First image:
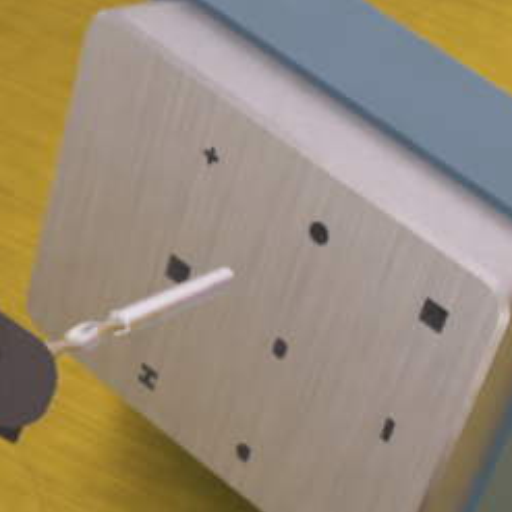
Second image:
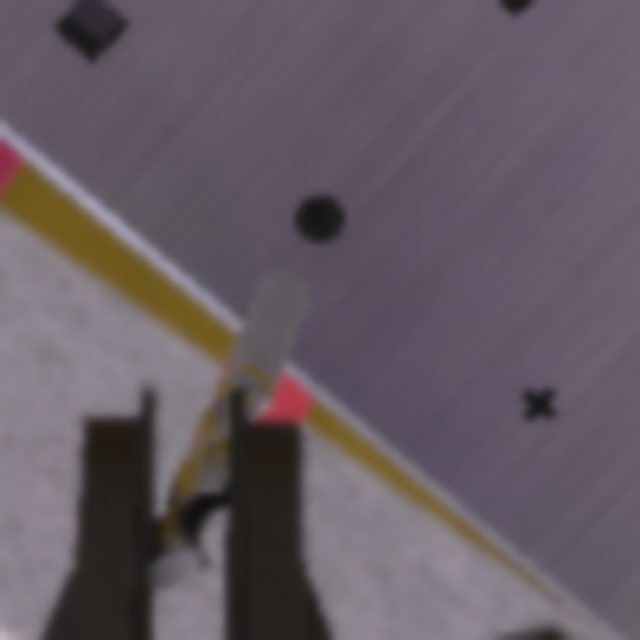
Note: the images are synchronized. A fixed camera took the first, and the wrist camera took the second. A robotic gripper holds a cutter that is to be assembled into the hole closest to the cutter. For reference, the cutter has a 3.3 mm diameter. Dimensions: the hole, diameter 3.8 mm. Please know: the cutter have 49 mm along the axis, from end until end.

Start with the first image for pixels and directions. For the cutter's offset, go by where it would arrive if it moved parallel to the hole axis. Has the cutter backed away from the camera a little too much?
No
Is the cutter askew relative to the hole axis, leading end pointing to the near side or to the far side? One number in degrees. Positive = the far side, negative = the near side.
8
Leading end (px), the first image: (225, 277)
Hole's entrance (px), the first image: (318, 233)
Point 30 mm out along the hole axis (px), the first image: (171, 295)
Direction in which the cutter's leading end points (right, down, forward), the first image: [0.37, -0.22, 0.90]
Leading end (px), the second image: (285, 292)
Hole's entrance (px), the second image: (319, 218)
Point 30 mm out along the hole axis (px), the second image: (342, 320)
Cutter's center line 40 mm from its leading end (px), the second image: (197, 506)
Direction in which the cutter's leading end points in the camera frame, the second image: [0.15, -0.27, 0.95]
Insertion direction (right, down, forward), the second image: [0.02, -0.25, 0.97]
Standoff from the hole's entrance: 23 mm
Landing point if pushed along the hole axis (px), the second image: (275, 217)
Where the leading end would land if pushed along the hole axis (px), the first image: (335, 231)
